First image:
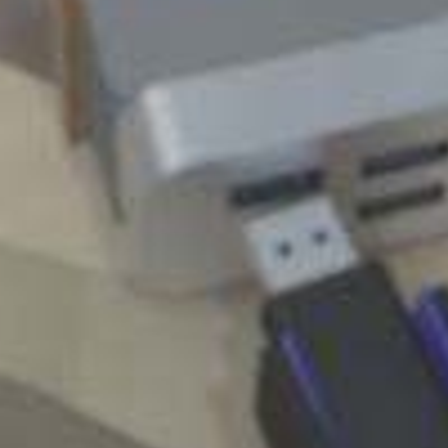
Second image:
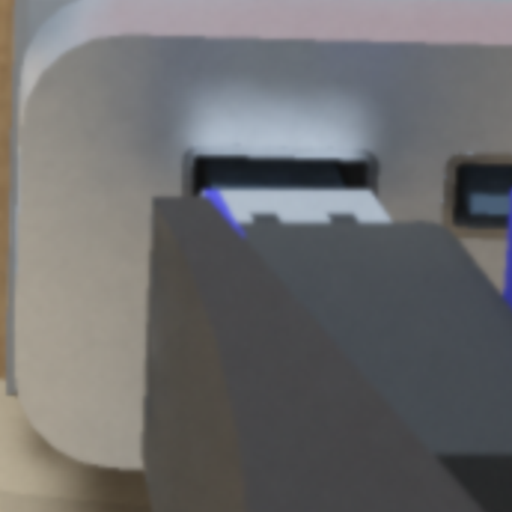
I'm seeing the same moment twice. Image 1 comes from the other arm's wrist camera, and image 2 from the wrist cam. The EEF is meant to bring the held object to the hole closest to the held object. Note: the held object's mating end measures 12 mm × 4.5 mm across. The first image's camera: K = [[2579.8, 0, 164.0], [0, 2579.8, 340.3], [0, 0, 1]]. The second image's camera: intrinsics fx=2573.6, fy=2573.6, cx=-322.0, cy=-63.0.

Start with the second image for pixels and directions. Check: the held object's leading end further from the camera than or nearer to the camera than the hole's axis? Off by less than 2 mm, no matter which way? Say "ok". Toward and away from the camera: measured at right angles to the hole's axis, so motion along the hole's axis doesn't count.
ok
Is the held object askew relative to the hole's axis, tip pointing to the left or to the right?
left
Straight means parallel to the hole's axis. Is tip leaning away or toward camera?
toward
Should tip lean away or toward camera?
away
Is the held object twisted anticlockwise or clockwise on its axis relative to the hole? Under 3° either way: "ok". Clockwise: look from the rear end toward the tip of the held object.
ok
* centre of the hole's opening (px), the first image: (276,189)
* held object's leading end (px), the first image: (284,217)
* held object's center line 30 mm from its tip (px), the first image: (375,405)
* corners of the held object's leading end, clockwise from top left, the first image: (243,223), (326,194), (324,211), (242,239)
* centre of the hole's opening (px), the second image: (279,189)
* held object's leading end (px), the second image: (284,219)
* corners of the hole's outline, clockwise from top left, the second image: (193,153), (368,159), (365,224), (190,218)
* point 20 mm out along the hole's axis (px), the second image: (309,284)
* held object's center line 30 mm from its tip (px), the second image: (393,397)
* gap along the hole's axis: 4.0 mm
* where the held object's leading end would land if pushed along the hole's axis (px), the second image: (278,201)
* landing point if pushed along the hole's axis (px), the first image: (276,192)
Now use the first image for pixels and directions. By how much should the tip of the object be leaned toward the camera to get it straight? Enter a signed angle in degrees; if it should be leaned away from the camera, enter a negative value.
-3.3°
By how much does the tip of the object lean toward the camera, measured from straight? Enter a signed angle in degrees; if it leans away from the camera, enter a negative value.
3.3°
